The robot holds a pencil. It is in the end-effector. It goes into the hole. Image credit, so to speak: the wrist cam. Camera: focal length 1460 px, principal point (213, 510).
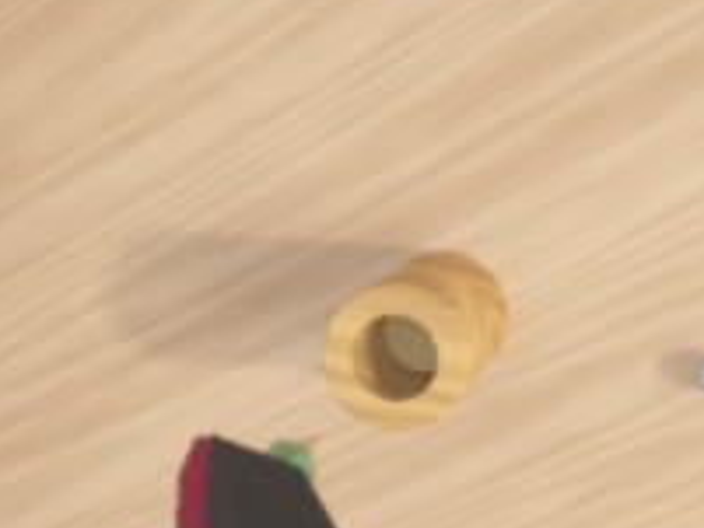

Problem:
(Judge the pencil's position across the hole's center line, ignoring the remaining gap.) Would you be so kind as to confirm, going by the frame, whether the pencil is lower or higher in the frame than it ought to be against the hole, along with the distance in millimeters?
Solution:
Lower, 4.5 mm

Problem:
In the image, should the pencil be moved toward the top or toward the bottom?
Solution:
Top
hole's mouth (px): (394, 358)
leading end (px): (315, 438)
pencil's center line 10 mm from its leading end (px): (298, 457)
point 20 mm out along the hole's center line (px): (365, 384)
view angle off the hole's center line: 18.0 degrees
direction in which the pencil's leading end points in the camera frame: [0.32, -0.31, 0.89]
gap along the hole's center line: 38.2 mm
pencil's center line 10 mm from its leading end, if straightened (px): (296, 456)
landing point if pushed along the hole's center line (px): (377, 382)
